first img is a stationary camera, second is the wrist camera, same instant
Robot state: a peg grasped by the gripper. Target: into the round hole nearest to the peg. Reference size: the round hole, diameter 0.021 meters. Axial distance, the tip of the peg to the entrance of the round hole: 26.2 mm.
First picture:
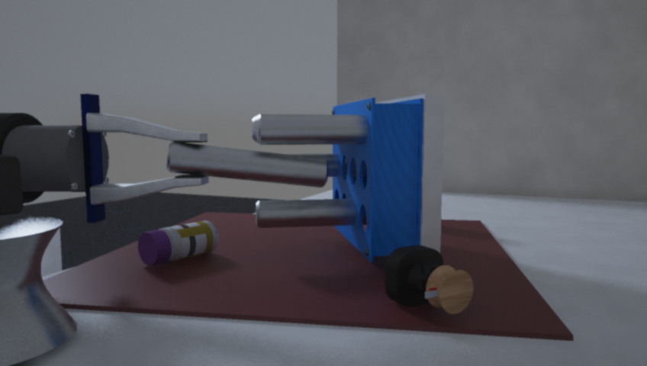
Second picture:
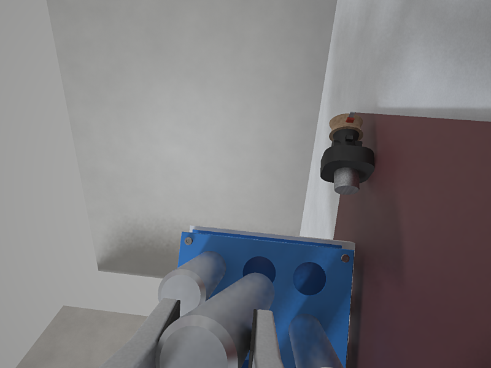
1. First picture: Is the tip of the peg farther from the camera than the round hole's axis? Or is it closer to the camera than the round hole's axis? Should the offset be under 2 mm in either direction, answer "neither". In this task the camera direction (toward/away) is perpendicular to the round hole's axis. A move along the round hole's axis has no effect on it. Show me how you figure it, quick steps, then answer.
Tip at (325,173), round hole at (363,174)
Gap along the axis ≈ 26.2 mm
Pushed straight in, it lands at (361,173)
Its miss has a component of 1.9 px farther from the camera
Scale that way ≈ 0.34 px/mm
Offset = 1.9 / 0.34 = 5.6 mm
Final answer: farther
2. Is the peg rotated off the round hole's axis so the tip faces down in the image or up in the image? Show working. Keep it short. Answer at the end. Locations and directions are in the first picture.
Tip at (325,173)
50 mm back along its center line: (255,165)
If it were straight, that would be at (254,174)
The difference has a component of 8.4 px up in the image
At about 1.44 px/mm, that's 8.4 / 1.44 = 5.8 mm
Its tail end leans asin(5.8 / 50) = 7° that way, so its tip points down in the image
Final answer: down
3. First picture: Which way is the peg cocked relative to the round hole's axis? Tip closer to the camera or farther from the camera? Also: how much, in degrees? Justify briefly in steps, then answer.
If it were straight, the peg would be seen about 80° from end-on
It's seen about 76° from end-on
Its tail end leans 80 - 76 = 4° closer to the camera, so its tip points farther from the camera
Final answer: farther, 4°
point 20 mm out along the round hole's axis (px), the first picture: (335,175)
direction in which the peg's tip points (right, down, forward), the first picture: [0.97, 0.10, 0.23]
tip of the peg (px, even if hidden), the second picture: (256,291)
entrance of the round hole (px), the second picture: (259,273)
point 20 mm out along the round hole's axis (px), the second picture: (258,279)
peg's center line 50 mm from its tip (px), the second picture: (239,310)
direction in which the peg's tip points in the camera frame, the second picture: [0.18, 0.16, 0.97]
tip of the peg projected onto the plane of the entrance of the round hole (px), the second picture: (257,282)
